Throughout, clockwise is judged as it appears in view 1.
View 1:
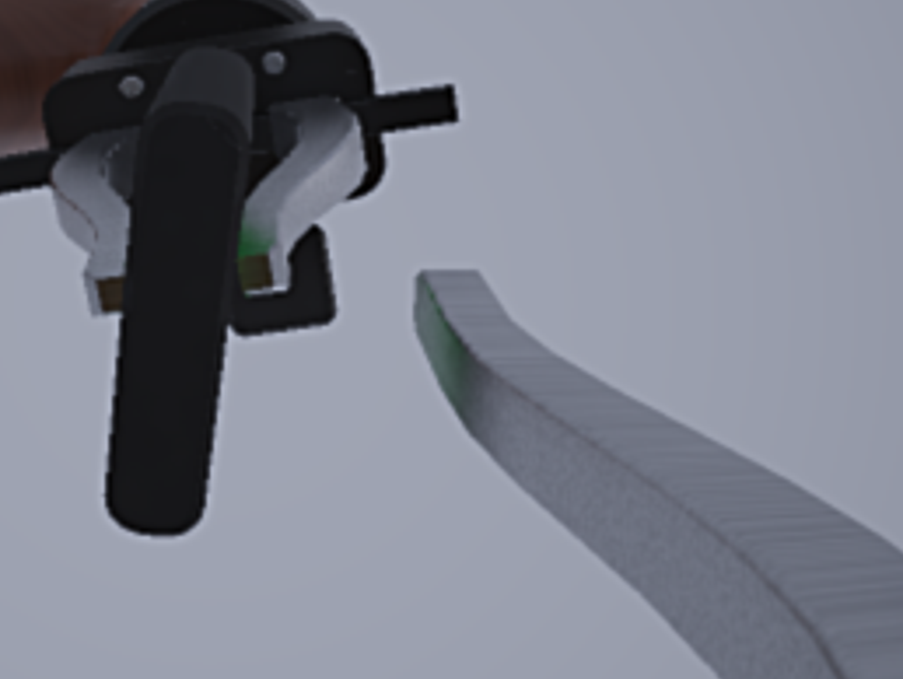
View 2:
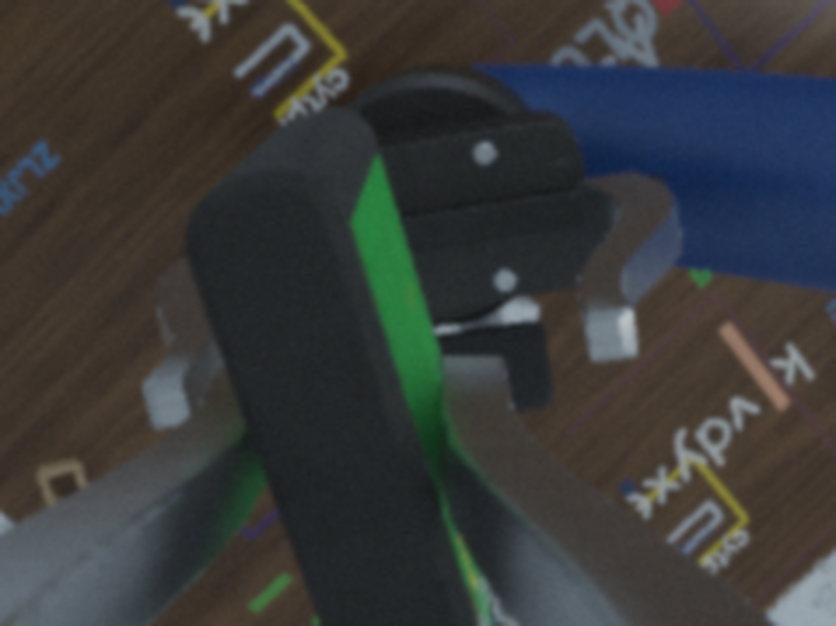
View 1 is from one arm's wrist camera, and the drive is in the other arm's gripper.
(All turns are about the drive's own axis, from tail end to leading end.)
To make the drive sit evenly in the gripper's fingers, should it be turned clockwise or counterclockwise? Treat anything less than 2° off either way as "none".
counterclockwise
